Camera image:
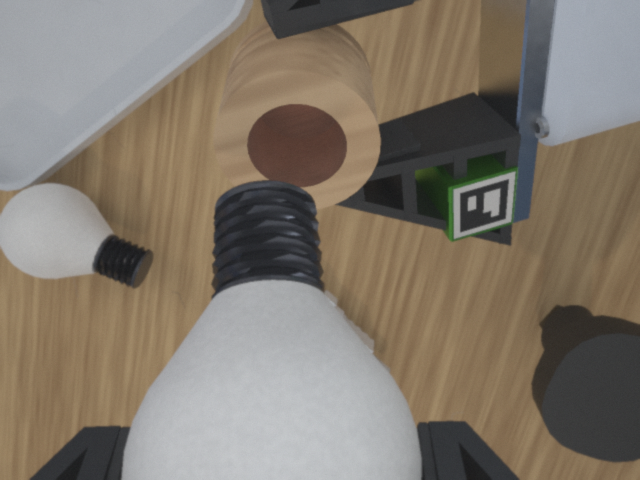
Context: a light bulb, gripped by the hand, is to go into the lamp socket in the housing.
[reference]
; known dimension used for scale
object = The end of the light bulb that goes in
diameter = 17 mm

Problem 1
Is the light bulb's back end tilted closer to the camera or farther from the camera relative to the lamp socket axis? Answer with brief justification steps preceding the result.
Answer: If it were straight, the light bulb would be seen about 41° from end-on
It's seen about 57° from end-on
Its back end leans 57 - 41 = 16° farther from the camera, so its leading end points closer to the camera
So: Farther
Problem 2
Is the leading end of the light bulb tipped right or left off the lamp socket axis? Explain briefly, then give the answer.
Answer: Leading end at (265, 207)
30 mm back along its center line: (272, 393)
If it were straight, that would be at (249, 366)
The difference has a component of 24.4 px right
At about 7.75 px/mm, that's 24.4 / 7.75 = 3.1 mm
Its back end leans asin(3.1 / 30) = 6° that way, so its leading end points left
So: Left
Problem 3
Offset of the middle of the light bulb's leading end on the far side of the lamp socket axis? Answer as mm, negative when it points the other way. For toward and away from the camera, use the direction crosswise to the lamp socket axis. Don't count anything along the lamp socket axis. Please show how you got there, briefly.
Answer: Leading end at (265, 207), lamp socket at (297, 148)
Gap along the axis ≈ 16.3 mm
Pushed straight in, it lands at (271, 150)
Its miss has a component of 4.0 px farther from the camera
Scale that way ≈ 4.55 px/mm
Offset = 4.0 / 4.55 = 0.9 mm
So: 0.9
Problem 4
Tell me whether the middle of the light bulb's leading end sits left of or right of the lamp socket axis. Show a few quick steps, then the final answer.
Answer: Leading end at (265, 207), lamp socket at (297, 148)
Gap along the axis ≈ 16.3 mm
Pushed straight in, it lands at (271, 150)
Its miss has a component of 25.6 px left
Scale that way ≈ 5.48 px/mm
Offset = 25.6 / 5.48 = 4.7 mm
So: Left
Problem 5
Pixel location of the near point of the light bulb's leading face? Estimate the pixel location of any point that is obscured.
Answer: (268, 180)
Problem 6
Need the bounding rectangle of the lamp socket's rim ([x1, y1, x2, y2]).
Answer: [247, 104, 346, 187]
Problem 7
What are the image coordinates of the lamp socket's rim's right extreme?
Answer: (346, 152)
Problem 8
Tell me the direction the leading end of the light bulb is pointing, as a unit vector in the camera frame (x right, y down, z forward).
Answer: [-0.08, -0.87, 0.49]
